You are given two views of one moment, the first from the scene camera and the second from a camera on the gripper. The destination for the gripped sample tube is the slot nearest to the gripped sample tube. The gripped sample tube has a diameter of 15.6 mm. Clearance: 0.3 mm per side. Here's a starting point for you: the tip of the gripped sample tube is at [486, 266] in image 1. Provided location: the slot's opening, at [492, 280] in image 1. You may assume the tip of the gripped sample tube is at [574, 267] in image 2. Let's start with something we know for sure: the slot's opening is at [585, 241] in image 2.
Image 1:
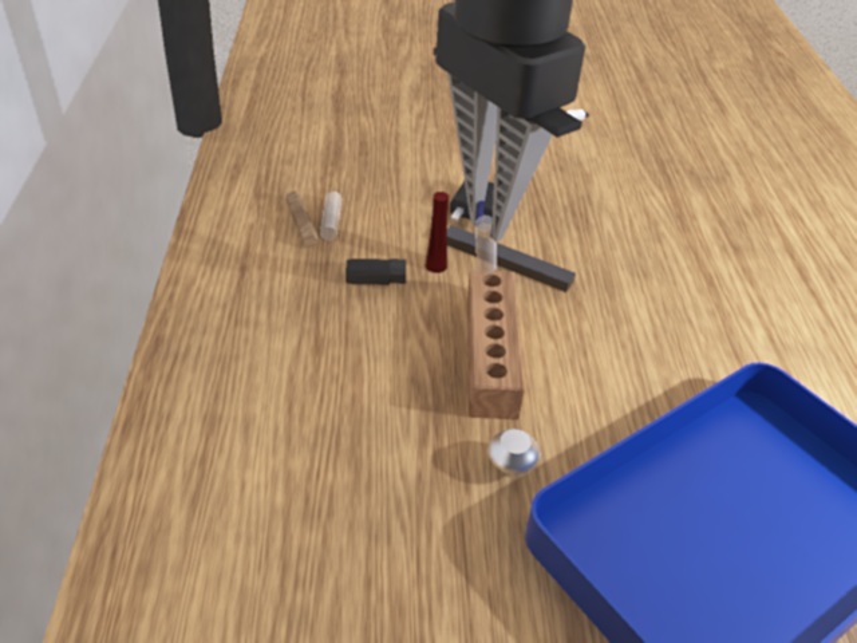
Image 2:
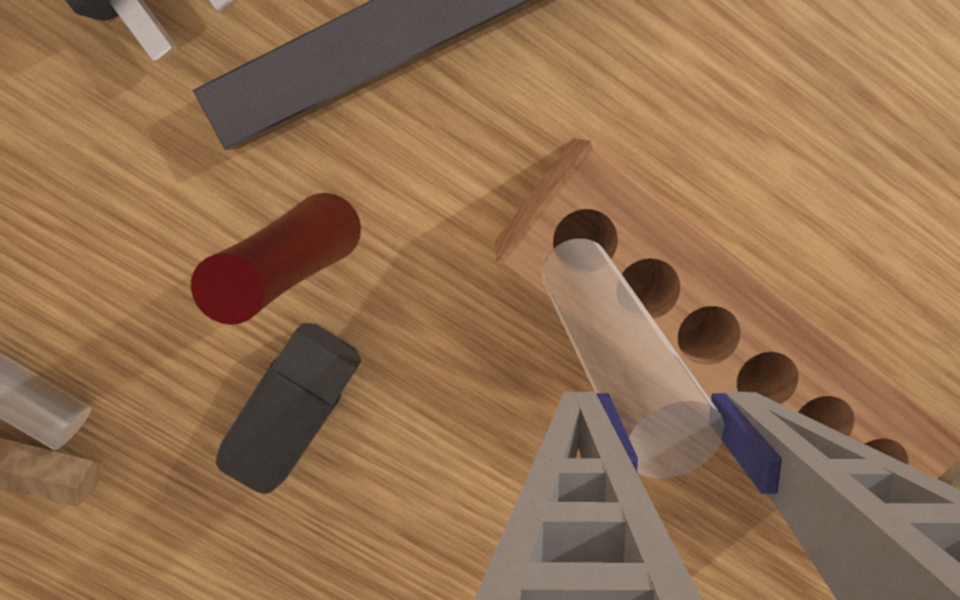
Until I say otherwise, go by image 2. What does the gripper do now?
Tilt the gripped sample tube's back end 8.9° left and 15.2° toward the top of the picture, pivoting on its tip. Move the gripped sample tube 4.3 mm right and 3.9 mm toward the top of the picture. Then guide it straight in.
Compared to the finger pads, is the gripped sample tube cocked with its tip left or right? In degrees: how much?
Left, 8.9°
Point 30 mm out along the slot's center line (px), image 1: [495, 251]
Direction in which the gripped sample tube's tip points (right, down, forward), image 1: [0.08, 0.51, 0.86]
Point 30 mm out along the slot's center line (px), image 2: [607, 267]
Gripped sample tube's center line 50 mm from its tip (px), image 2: [656, 409]
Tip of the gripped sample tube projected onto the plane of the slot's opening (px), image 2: [567, 256]
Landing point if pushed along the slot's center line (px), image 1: [485, 279]
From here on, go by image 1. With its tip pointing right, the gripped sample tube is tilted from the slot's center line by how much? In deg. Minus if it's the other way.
4.9
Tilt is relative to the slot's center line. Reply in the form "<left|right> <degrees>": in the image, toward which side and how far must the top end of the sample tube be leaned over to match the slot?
right 4.9
